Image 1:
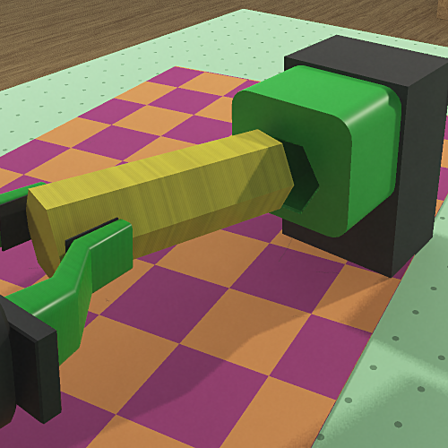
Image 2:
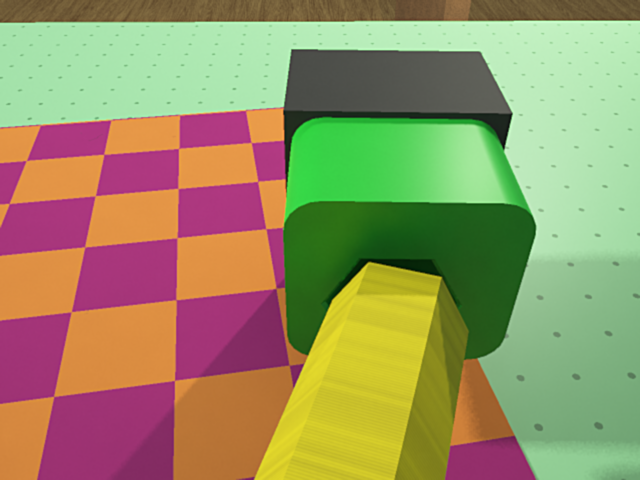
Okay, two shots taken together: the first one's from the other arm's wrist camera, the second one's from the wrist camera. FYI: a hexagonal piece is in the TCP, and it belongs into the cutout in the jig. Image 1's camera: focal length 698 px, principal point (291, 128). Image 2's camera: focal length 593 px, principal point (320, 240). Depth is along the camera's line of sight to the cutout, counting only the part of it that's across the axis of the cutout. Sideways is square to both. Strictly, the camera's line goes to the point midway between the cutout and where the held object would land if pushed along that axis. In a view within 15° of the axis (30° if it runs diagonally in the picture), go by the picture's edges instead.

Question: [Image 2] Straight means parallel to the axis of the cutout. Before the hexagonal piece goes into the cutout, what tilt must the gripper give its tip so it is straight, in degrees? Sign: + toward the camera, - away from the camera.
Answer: +5°

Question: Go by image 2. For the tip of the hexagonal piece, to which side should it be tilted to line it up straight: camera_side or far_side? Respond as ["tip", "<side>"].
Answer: ["tip", "camera_side"]

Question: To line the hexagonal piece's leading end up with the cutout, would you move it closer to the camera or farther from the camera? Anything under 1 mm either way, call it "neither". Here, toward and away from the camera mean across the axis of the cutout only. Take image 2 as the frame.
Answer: farther

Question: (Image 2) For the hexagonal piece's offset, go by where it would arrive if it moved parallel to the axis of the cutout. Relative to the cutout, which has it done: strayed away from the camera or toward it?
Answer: toward

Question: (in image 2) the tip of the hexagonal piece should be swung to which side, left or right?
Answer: left

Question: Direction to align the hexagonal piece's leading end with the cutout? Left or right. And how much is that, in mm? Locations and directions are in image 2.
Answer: left, 1 mm

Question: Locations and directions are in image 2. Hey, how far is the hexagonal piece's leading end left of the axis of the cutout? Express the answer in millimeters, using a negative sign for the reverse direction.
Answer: -1
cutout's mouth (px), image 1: (283, 174)
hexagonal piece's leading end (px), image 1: (269, 168)
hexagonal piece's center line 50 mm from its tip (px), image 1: (154, 203)
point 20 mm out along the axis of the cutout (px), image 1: (253, 193)
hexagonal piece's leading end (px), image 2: (398, 315)
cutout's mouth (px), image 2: (391, 305)
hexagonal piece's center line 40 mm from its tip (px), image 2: (355, 460)
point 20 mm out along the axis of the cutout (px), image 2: (398, 366)
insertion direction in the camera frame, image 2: [0.01, -0.63, 0.78]
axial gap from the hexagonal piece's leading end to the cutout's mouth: 10 mm
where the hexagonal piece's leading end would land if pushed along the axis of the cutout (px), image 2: (395, 285)
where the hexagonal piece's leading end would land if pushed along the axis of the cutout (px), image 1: (284, 159)

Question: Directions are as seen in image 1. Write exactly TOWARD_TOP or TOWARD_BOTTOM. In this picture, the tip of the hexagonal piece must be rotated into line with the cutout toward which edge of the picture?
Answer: TOWARD_TOP

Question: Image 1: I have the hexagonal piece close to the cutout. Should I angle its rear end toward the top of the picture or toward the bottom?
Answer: Bottom
